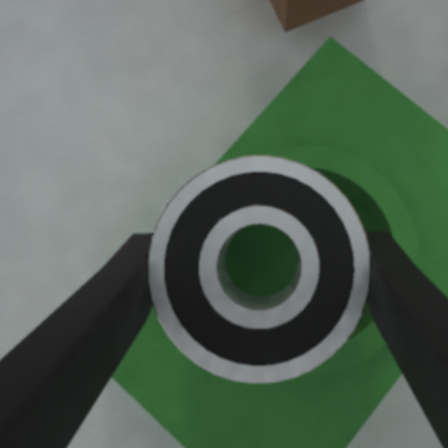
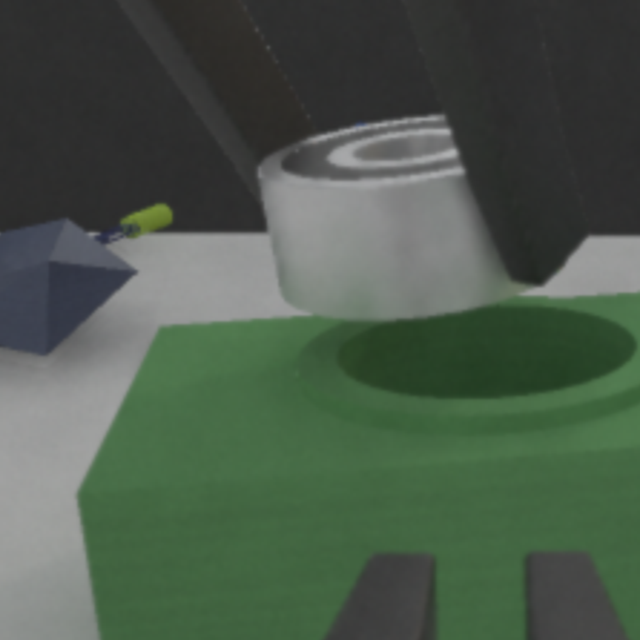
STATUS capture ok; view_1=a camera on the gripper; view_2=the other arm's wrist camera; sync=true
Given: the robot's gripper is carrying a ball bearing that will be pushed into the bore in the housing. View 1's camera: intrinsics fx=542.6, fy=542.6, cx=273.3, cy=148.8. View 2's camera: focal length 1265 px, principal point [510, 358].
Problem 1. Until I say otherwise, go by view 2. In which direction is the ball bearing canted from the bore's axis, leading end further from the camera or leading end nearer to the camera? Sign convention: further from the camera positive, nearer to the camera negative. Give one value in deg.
3
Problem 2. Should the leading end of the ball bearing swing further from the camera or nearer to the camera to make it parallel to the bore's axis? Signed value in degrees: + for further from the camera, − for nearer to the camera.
-3
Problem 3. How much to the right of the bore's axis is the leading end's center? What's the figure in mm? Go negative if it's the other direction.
-8.9
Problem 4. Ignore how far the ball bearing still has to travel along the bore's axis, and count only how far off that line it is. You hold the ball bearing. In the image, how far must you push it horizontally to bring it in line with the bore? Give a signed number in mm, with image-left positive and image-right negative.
-8.9 mm
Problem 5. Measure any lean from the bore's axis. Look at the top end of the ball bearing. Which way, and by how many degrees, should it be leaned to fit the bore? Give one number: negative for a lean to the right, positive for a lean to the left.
-4°
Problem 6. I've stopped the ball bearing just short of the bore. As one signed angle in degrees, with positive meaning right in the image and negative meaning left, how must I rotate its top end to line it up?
4°
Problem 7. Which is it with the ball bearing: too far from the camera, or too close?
Too far from the camera, 7.4 mm.
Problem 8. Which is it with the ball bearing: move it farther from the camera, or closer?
Move it closer to the camera, 7.4 mm.
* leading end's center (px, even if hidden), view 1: [261, 259]
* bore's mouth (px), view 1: [306, 255]
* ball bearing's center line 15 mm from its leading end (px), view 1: [259, 264]
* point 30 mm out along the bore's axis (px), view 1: [317, 251]
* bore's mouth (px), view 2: [487, 346]
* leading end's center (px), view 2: [424, 268]
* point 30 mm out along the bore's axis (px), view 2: [477, 151]
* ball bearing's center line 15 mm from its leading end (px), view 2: [411, 174]
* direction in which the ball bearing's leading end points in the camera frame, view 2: [0.11, 0.92, 0.37]
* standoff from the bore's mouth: 11.0 mm
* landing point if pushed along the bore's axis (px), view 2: [429, 335]
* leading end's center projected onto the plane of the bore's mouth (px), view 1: [261, 260]
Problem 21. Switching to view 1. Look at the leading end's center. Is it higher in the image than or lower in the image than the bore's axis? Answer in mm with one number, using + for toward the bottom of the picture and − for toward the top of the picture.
1.2
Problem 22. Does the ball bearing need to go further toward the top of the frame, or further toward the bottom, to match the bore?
Further toward the top
